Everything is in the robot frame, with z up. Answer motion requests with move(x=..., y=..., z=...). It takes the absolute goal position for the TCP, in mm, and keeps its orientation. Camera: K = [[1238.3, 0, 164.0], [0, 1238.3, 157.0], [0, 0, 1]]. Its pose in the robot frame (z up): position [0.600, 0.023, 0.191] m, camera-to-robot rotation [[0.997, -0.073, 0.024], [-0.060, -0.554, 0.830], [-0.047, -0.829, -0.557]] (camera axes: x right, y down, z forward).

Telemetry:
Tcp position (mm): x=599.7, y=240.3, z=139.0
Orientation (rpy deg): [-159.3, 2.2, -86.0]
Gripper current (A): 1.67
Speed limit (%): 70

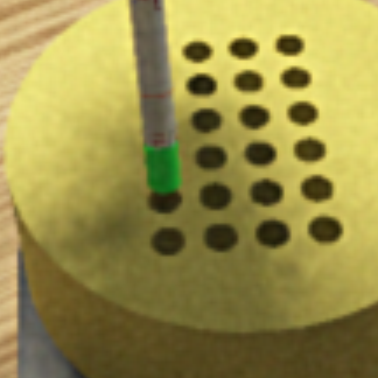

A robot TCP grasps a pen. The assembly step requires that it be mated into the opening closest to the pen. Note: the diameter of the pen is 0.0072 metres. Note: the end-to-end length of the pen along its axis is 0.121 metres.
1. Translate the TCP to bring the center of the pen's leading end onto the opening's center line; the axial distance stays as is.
move(x=599.6, y=243.7, z=140.0)

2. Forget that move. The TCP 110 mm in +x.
move(x=709.7, y=240.3, z=139.0)
